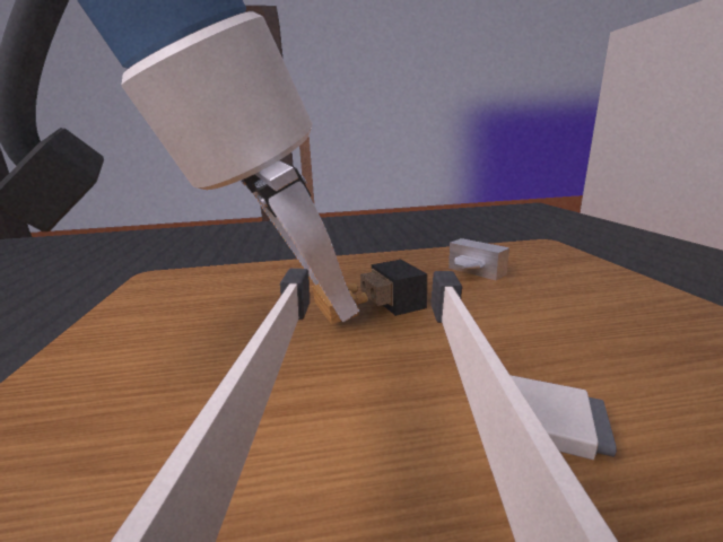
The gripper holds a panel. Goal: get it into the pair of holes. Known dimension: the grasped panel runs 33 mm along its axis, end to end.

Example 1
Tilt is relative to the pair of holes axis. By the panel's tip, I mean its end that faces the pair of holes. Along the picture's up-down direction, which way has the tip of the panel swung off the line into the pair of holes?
Upward
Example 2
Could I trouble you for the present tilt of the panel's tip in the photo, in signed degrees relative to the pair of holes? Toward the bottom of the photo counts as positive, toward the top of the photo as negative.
-5°
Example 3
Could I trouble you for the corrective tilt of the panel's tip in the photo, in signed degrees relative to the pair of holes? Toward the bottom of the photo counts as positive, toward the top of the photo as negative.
+5°
